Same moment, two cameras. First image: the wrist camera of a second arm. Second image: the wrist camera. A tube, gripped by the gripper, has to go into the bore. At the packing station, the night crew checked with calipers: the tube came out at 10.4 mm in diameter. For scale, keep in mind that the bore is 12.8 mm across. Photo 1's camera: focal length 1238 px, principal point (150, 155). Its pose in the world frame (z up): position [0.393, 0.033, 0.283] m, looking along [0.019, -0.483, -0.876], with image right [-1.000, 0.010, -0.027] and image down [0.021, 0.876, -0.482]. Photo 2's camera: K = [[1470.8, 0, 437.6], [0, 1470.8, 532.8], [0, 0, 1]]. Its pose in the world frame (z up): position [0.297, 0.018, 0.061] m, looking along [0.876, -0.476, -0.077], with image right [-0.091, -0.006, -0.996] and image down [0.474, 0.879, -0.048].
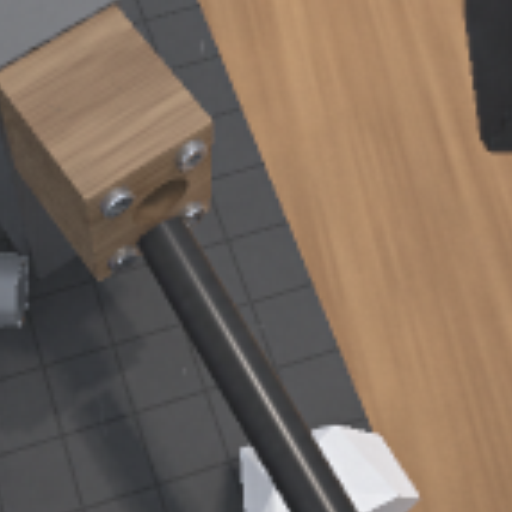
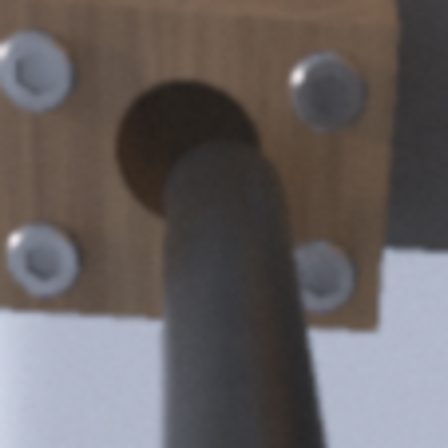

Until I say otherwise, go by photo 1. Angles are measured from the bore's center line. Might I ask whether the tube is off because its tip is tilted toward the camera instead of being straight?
Yes
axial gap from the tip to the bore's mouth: 3.7 mm
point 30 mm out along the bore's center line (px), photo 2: (143, 254)
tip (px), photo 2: (225, 199)
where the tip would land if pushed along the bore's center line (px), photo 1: (148, 217)
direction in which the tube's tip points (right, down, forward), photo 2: [-0.15, -0.55, 0.82]
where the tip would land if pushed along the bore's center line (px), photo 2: (229, 189)

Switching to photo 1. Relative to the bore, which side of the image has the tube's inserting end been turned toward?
Right

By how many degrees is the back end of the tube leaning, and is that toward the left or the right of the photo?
7°, toward the left.
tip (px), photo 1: (160, 231)
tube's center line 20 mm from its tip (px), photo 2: (232, 297)
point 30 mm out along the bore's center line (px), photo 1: (257, 324)
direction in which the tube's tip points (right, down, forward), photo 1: [-0.48, -0.81, 0.34]

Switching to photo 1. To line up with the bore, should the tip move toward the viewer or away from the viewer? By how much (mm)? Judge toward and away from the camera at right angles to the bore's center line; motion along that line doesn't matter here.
2.7 mm toward

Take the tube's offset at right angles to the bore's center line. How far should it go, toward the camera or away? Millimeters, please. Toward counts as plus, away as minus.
+2.7 mm
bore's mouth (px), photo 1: (160, 201)
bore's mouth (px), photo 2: (189, 154)

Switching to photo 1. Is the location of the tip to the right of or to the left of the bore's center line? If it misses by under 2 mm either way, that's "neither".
left

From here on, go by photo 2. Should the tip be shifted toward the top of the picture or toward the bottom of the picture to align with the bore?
up
